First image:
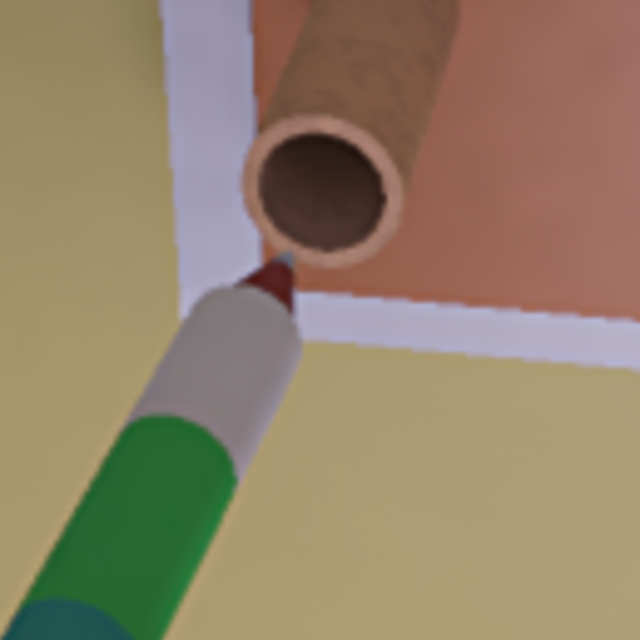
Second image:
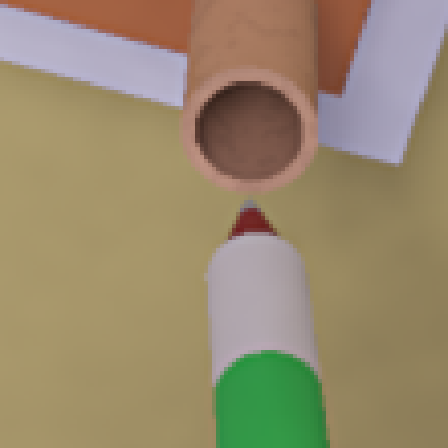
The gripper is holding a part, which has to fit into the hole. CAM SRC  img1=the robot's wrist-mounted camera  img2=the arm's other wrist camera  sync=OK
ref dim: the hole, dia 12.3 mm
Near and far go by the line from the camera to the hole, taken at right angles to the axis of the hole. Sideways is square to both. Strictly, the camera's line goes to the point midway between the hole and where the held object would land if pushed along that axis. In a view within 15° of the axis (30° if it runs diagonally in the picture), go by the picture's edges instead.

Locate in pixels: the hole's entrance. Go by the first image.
(321, 193)
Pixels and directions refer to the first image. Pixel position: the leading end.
(288, 255)
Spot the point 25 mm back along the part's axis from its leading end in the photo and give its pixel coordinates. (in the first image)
(211, 399)
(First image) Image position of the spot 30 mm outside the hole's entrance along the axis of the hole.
(261, 356)
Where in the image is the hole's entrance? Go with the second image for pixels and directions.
(249, 132)
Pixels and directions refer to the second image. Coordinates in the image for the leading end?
(249, 202)
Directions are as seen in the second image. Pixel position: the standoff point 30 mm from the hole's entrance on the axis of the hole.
(243, 270)
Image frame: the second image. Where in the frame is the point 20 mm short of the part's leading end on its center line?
(259, 304)
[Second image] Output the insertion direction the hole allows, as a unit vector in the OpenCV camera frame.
[-0.03, -0.65, 0.76]
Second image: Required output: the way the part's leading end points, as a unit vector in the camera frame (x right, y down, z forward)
[-0.10, -0.67, 0.74]
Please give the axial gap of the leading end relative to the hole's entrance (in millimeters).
14
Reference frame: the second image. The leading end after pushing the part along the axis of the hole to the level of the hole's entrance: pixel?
(252, 141)
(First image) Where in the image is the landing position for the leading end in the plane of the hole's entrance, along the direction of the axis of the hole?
(315, 183)
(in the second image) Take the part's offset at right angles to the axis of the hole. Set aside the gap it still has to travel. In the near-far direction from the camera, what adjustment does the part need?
Move it nearer the camera.
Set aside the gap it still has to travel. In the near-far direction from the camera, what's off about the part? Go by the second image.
It's too far from the camera.
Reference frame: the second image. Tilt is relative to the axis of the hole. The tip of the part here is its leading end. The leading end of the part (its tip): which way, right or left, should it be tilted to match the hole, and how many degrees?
Right, 4°
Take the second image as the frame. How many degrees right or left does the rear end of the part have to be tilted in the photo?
4° left.
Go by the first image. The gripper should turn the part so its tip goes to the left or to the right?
So the tip goes to the left.
